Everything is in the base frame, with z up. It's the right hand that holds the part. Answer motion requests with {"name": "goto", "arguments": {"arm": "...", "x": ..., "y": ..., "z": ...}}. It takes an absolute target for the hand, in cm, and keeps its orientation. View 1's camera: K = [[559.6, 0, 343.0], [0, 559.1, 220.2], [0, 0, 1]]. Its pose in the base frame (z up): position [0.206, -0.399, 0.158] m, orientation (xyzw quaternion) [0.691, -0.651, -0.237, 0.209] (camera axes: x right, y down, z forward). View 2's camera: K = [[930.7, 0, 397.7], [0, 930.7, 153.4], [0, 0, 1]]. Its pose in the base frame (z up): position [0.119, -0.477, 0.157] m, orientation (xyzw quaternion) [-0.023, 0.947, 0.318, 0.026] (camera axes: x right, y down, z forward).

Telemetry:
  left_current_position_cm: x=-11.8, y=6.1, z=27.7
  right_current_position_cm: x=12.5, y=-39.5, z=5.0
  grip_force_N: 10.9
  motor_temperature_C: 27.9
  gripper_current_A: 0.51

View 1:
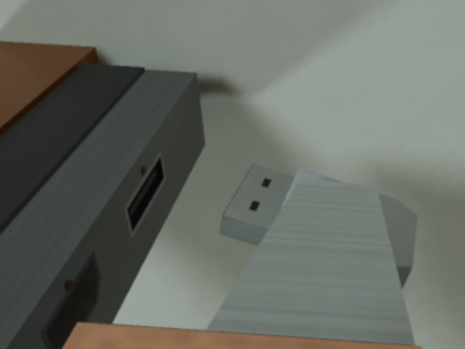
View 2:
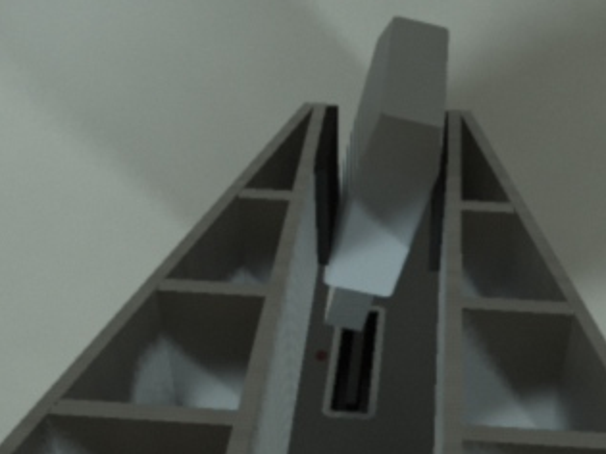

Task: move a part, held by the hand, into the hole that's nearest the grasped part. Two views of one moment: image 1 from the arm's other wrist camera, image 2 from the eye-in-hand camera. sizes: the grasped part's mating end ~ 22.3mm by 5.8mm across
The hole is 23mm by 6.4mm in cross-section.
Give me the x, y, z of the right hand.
x=12.5, y=-39.5, z=5.0
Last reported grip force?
10.9 N
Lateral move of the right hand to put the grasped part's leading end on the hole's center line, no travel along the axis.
{"name": "goto", "arguments": {"arm": "right", "x": 12.4, "y": -39.5, "z": 4.9}}
